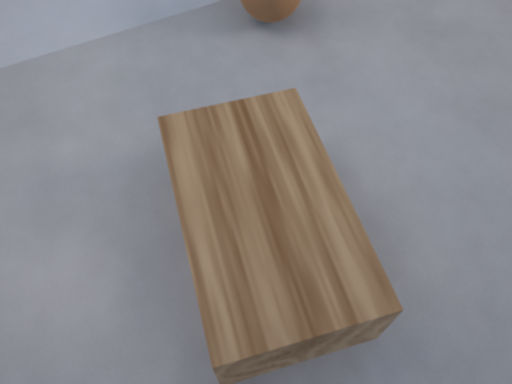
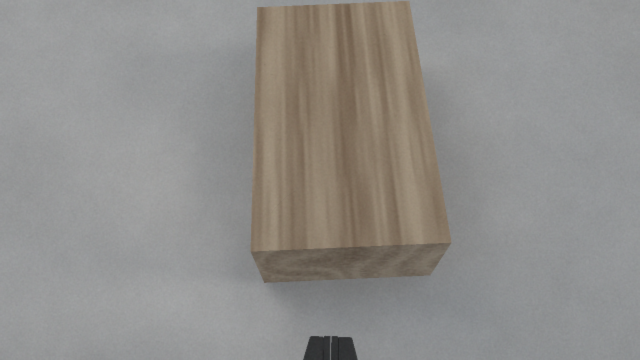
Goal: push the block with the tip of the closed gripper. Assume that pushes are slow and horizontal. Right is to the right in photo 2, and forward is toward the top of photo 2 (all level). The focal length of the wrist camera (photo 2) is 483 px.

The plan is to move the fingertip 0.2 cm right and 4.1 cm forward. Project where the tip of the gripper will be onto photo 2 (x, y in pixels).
(334, 224)

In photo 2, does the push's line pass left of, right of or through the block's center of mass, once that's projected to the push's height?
Through it

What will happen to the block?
It slides along with almost no turn.

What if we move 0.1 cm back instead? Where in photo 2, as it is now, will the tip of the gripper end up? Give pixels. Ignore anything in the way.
(330, 346)

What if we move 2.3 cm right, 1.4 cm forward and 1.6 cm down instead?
(392, 308)
